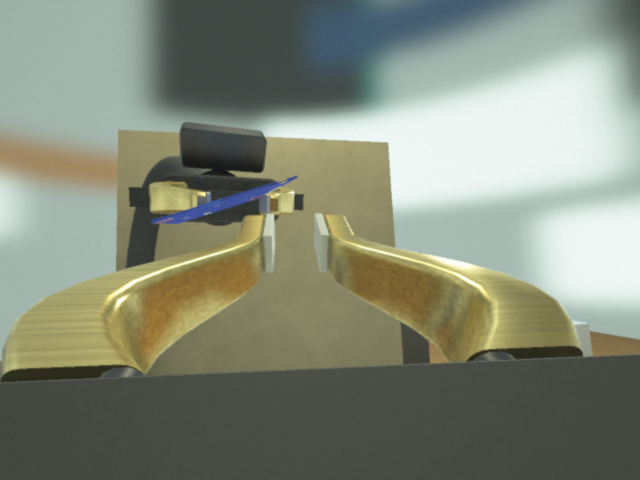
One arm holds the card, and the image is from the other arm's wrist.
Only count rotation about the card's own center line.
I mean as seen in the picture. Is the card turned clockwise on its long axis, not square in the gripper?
No
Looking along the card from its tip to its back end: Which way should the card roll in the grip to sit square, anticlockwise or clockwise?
Clockwise
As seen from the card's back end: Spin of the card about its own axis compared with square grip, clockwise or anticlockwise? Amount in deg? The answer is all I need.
Clockwise, 19 deg
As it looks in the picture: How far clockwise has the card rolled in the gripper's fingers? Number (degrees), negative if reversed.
-19
